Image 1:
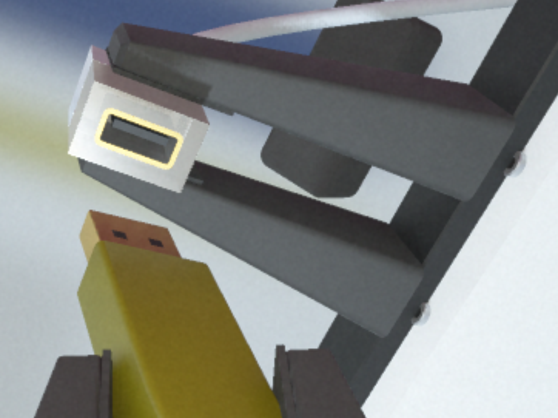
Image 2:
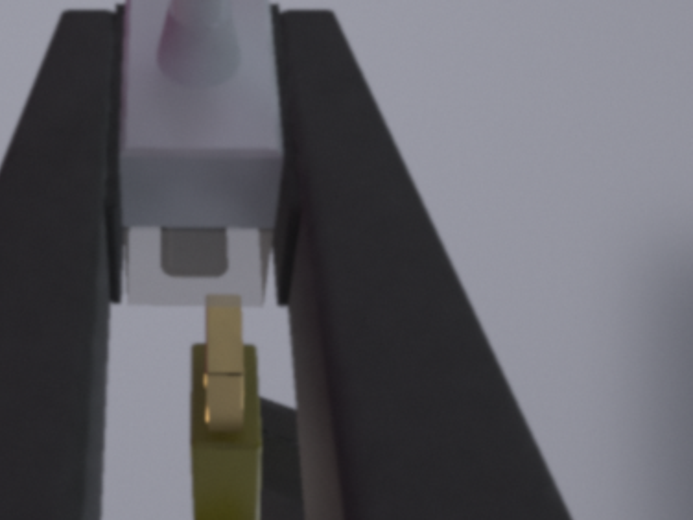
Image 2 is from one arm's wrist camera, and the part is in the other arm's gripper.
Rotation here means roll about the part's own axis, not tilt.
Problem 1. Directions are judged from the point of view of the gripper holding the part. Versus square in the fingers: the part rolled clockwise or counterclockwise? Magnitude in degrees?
23° clockwise
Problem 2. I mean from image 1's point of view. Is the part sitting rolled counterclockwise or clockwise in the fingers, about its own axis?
clockwise
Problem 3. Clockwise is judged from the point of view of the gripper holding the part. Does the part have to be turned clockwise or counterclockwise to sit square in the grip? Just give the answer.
counterclockwise
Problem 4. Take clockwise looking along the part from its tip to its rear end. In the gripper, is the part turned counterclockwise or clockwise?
counterclockwise
